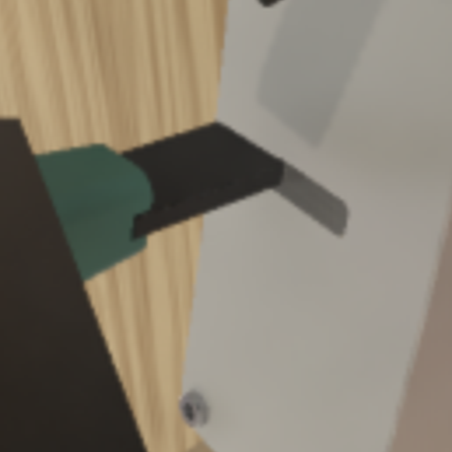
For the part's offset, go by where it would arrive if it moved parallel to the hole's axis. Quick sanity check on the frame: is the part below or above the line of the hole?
Above
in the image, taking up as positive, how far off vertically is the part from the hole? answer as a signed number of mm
+8 mm
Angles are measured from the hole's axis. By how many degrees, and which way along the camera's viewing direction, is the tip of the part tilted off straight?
3.1° away from the camera
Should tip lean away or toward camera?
toward
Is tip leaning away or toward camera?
away
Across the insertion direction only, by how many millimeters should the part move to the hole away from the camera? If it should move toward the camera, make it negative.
-3 mm
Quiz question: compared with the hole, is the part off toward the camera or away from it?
Away from it
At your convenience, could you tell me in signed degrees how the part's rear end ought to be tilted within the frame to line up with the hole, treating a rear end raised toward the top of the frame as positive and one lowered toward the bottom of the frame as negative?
+3.3°
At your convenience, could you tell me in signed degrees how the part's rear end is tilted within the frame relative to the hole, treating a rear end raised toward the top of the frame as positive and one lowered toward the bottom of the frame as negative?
-3.3°
